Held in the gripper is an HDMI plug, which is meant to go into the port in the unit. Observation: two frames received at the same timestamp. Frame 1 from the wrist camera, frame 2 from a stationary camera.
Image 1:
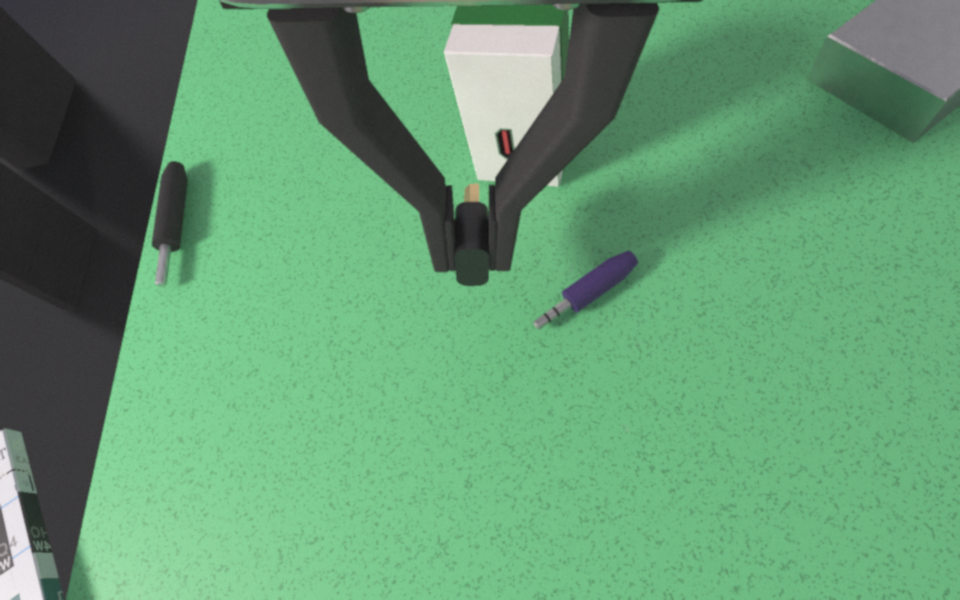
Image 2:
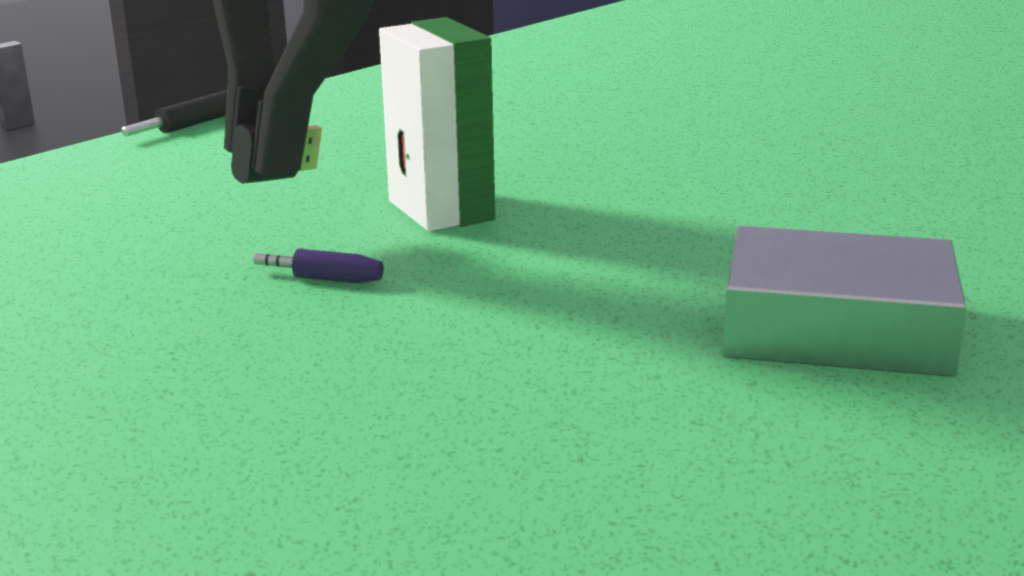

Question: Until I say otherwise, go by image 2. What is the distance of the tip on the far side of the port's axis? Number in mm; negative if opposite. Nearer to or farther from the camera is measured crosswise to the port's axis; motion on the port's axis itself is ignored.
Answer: 2.5
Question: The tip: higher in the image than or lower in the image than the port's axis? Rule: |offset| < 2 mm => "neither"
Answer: Higher
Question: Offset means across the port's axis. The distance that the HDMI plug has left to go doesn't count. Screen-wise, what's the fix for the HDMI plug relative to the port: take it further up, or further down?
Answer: Take it further down on the screen.
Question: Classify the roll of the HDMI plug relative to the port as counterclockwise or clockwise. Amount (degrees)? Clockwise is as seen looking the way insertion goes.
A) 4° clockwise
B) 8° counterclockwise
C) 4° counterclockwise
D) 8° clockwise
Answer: D
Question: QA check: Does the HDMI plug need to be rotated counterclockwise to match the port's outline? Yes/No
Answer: Yes
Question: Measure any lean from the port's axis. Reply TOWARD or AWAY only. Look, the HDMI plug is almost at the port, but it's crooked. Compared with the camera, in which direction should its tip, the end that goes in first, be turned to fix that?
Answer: TOWARD
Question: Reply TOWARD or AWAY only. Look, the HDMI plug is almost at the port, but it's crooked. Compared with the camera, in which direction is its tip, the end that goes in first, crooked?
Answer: AWAY
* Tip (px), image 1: [471, 199]
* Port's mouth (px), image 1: [505, 144]
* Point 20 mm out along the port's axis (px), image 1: [493, 192]
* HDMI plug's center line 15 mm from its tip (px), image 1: [472, 235]
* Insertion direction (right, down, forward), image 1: [0.22, -0.89, 0.39]
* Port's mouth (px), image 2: [401, 151]
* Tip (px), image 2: [316, 145]
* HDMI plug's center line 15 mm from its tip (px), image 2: [276, 150]
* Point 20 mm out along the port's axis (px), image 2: [344, 162]
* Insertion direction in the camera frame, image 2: [0.88, -0.21, 0.42]
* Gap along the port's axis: 27.3 mm
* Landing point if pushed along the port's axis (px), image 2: [395, 132]
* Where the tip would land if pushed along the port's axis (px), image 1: [490, 132]
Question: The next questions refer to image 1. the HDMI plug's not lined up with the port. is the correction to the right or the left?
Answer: to the right
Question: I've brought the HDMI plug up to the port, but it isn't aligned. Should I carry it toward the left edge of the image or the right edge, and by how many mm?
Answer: The right edge, 6.0 mm
